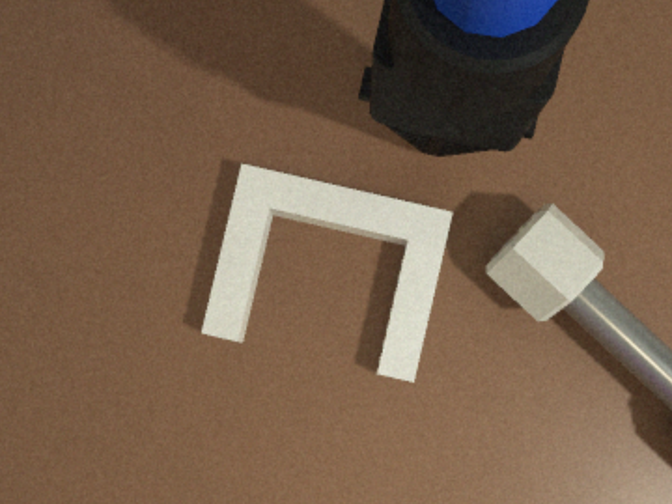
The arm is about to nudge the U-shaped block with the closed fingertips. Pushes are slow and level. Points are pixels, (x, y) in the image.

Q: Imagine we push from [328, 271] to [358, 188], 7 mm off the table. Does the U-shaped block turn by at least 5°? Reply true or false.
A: false

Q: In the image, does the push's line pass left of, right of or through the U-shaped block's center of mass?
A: Through it

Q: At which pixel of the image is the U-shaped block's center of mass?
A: [332, 255]
